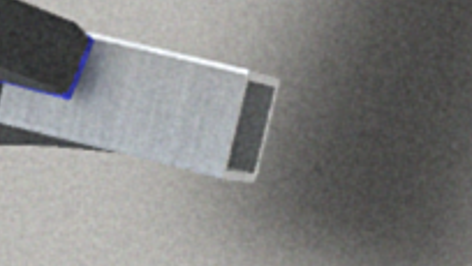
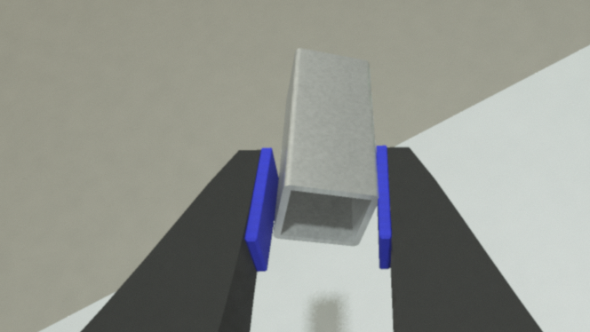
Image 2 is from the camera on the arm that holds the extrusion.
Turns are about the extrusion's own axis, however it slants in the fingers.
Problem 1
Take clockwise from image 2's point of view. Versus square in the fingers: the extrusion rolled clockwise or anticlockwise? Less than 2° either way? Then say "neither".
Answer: Clockwise

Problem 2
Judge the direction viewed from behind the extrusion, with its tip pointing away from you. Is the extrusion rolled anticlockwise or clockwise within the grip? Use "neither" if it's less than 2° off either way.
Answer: Clockwise

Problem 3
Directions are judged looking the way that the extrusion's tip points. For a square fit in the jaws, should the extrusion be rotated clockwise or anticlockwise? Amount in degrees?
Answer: 16° anticlockwise

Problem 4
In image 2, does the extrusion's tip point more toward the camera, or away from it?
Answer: Away
